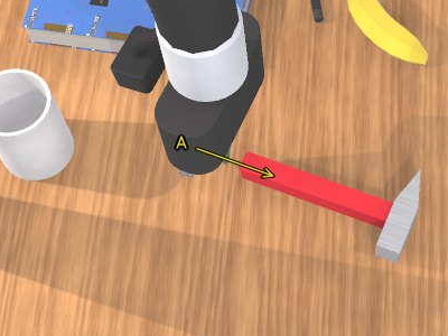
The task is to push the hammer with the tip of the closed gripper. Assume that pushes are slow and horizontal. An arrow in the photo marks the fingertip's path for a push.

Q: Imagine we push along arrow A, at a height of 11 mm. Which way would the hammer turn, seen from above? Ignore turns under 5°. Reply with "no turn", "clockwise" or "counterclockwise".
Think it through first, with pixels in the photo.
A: The push goes from [196, 148] to [272, 175].
In the photo, it goes mostly right.
The center of mass is at [391, 218].
The push's line passes through the center of mass.
Pushing right, through the center of mass, slides it with almost no turn.
Answer: no turn
